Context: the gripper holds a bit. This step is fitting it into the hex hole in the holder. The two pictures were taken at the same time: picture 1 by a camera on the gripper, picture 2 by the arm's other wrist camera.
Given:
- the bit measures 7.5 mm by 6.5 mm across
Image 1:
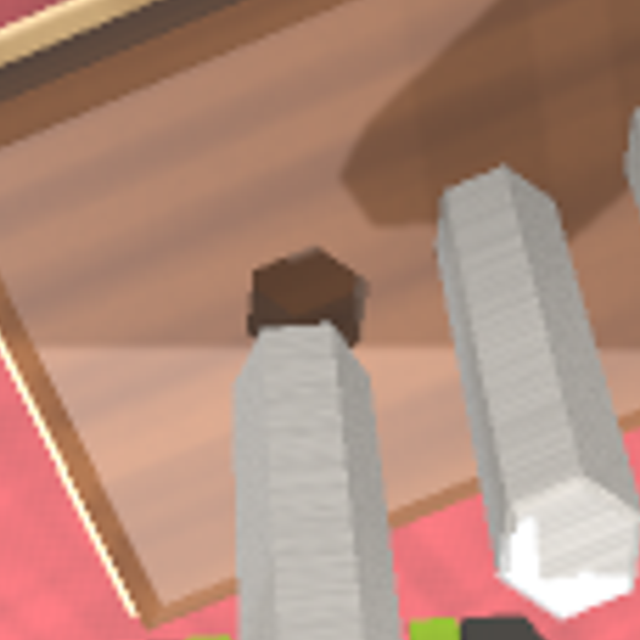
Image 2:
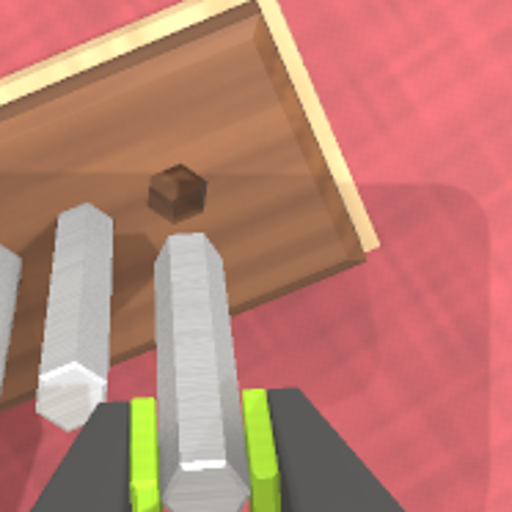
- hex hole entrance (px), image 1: [307, 307]
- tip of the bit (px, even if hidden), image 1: [300, 379]
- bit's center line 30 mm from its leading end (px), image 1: [318, 609]
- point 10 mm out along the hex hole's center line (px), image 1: [312, 367]
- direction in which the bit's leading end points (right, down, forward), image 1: [-0.08, -0.32, 0.94]
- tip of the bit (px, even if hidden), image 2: [188, 259]
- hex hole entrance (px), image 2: [177, 194]
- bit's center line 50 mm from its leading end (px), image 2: [203, 465]
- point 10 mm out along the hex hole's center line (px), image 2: [179, 221]
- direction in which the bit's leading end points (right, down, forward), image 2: [-0.08, -0.32, 0.94]
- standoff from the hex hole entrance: 17.0 mm
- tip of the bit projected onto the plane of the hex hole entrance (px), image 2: [184, 210]
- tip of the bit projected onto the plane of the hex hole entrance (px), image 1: [293, 274]
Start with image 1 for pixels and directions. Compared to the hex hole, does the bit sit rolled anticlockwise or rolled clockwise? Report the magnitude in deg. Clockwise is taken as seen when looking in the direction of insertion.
clockwise, 19°
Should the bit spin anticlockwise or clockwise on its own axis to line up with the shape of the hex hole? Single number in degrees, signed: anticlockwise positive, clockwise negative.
19
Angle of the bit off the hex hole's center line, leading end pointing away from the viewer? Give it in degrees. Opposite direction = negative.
0
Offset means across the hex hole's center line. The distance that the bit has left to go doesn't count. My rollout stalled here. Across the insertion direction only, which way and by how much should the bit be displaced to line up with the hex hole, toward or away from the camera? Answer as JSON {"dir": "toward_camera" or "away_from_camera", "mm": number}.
{"dir": "away_from_camera", "mm": 2.1}
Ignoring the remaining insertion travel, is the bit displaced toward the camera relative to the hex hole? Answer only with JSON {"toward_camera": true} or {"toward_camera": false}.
{"toward_camera": true}
